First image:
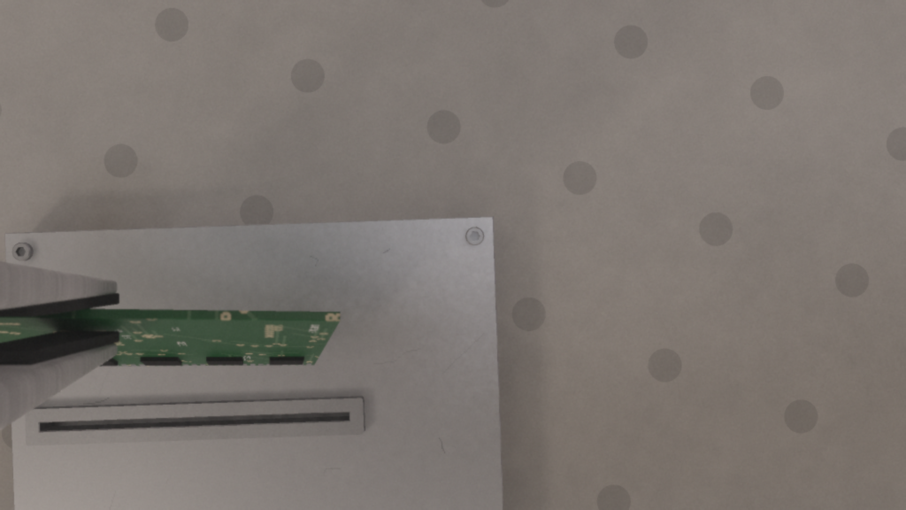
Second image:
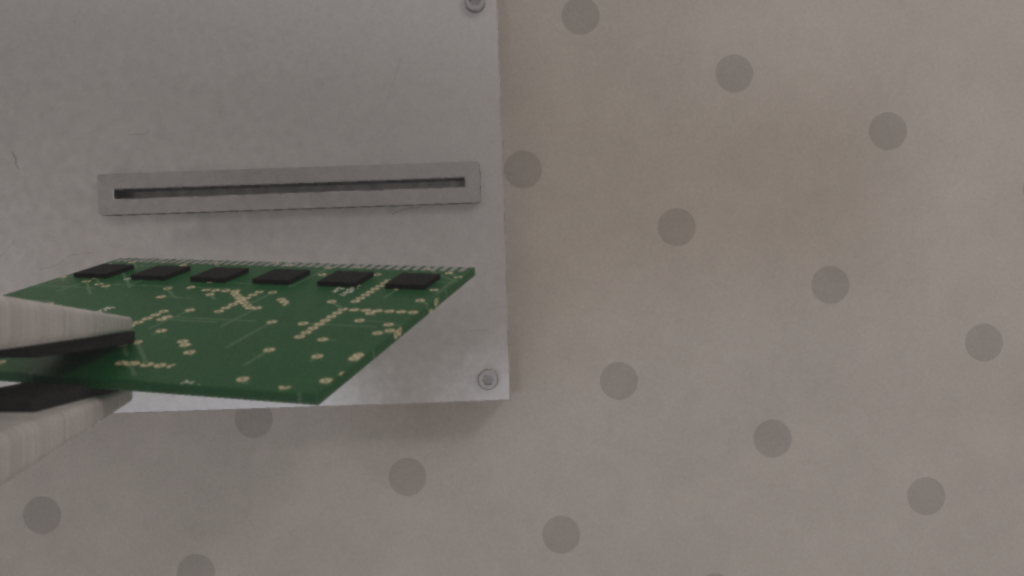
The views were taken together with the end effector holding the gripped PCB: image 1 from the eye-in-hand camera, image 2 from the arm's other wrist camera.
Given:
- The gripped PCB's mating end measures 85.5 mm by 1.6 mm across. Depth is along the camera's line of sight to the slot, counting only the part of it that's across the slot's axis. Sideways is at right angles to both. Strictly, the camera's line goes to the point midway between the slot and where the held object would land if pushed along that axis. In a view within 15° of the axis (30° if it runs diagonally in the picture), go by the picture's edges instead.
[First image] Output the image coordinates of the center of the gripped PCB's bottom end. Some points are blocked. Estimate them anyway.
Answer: [138, 362]
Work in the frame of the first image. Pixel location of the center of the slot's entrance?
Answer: [194, 421]
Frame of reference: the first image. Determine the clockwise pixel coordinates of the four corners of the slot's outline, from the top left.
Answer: [44, 422], [344, 412], [344, 421], [44, 431]
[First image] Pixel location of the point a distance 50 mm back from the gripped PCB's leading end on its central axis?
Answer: [92, 331]
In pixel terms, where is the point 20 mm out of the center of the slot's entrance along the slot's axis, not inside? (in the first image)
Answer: [165, 440]
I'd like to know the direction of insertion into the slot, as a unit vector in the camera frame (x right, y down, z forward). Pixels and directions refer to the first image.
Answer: [0.00, 0.00, 1.00]
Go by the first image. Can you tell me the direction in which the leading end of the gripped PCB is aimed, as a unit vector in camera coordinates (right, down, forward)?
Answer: [-0.25, 0.26, 0.93]
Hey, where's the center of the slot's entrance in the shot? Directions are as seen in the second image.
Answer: [288, 188]
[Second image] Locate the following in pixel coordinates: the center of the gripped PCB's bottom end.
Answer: [288, 265]
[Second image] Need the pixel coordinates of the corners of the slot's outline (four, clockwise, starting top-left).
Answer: [119, 189], [458, 177], [458, 187], [119, 198]
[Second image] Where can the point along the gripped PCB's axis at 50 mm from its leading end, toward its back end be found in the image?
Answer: [130, 337]
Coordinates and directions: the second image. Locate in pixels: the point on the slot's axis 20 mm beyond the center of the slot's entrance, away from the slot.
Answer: [263, 176]
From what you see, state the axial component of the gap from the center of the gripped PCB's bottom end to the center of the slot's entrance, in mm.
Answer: 21.6 mm
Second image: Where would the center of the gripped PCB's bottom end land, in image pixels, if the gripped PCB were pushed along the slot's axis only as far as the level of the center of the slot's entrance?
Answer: [313, 268]
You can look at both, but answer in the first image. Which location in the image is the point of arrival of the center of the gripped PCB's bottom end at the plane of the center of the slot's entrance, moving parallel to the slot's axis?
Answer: [173, 351]
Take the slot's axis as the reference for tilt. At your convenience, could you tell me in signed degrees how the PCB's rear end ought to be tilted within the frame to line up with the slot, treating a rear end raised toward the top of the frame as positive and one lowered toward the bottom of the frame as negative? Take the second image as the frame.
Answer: +18°
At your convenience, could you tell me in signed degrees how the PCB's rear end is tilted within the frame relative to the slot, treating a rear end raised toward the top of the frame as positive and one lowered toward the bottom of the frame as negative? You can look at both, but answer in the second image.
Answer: -18°
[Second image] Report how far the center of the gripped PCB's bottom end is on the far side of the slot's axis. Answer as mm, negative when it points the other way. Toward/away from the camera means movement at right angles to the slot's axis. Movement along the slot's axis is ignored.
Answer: -11.1
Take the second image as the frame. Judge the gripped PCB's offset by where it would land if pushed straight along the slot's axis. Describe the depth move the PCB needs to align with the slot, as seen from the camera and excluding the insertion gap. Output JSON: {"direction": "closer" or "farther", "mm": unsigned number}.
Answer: {"direction": "farther", "mm": 11.1}
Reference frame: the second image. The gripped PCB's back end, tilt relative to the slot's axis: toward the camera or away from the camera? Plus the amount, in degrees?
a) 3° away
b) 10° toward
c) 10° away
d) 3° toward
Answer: c
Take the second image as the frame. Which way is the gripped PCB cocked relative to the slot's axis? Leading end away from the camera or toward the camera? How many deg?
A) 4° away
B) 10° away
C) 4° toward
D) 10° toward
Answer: D
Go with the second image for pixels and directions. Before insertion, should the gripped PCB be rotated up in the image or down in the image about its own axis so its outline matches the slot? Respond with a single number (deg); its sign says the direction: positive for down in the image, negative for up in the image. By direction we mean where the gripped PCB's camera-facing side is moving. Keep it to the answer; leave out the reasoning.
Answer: -2
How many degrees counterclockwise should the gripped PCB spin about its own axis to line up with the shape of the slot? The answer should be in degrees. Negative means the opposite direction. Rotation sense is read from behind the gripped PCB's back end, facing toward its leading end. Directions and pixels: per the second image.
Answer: 2
